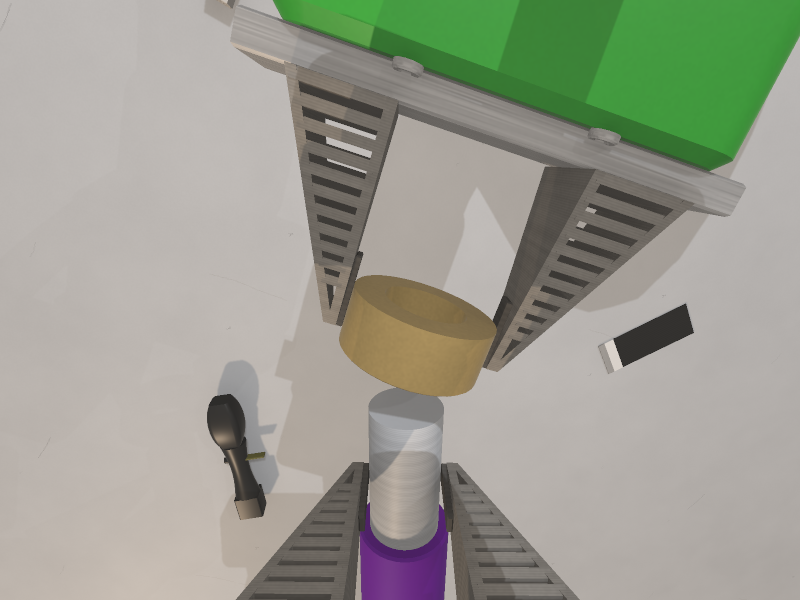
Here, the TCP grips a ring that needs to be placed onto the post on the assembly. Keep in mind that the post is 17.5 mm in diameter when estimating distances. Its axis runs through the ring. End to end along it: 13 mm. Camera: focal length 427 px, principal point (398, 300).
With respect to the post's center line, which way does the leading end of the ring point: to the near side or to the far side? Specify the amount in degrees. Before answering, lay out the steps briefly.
Leading end at (407, 355)
10 mm back along its center line: (422, 314)
If it were straight, that would be at (408, 312)
The difference has a component of 0.4 px to the far side
At about 1.69 px/mm, that's 0.4 / 1.69 = 0.2 mm
Its back end leans asin(0.2 / 10) = 1° that way, so its leading end points to the near side
Answer: Near side, 1°
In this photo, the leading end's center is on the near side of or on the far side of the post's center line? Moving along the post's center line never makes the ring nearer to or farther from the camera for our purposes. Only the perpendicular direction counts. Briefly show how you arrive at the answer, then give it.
Leading end at (407, 355), post at (406, 406)
Gap along the axis ≈ 13.5 mm
Pushed straight on, it lands at (406, 408)
Its miss has a component of 2.0 px to the near side
Scale that way ≈ 2.46 px/mm
Offset = 2.0 / 2.46 = 0.8 mm
Answer: Near side
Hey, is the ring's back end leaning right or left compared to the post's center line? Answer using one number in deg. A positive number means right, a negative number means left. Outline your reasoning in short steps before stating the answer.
Leading end at (407, 355)
10 mm back along its center line: (422, 314)
If it were straight, that would be at (408, 312)
The difference has a component of 13.8 px right
At about 4.73 px/mm, that's 13.8 / 4.73 = 2.9 mm
Its back end leans asin(2.9 / 10) = 17° that way, so its leading end points left
Answer: 17
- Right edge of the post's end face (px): (443, 407)
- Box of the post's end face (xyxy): [368, 387, 443, 429]
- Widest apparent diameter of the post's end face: 76 px
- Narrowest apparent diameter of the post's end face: 43 px
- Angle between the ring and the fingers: 0°
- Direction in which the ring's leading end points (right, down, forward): [-0.30, 0.90, 0.30]
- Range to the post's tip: 10.2 cm
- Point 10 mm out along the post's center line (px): (406, 368)
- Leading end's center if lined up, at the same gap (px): (406, 353)
